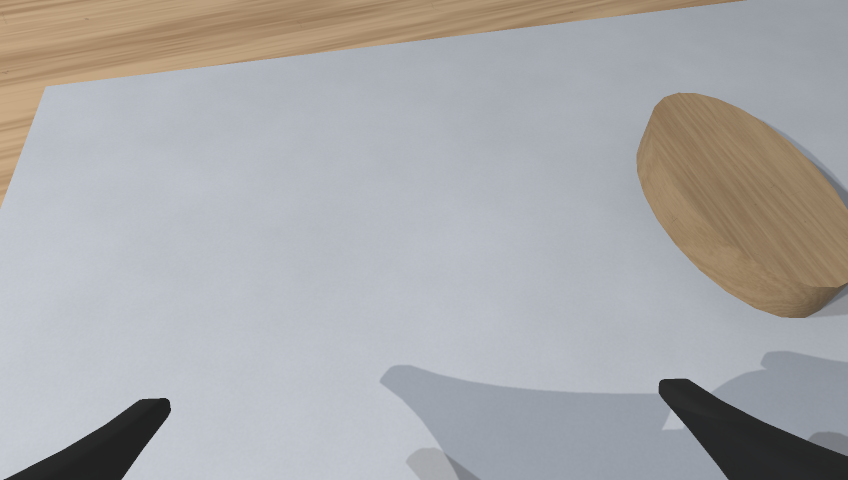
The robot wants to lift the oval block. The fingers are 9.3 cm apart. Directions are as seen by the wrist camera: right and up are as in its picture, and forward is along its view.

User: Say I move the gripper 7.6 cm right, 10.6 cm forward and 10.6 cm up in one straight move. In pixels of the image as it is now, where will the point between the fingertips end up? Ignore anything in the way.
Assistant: (614, 44)

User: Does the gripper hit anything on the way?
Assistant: No

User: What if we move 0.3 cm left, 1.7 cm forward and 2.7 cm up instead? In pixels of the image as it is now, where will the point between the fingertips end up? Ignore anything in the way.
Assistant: (403, 253)

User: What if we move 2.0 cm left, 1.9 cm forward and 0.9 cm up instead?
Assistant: (329, 333)

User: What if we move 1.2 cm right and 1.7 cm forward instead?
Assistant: (473, 373)

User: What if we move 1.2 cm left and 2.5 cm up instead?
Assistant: (352, 263)
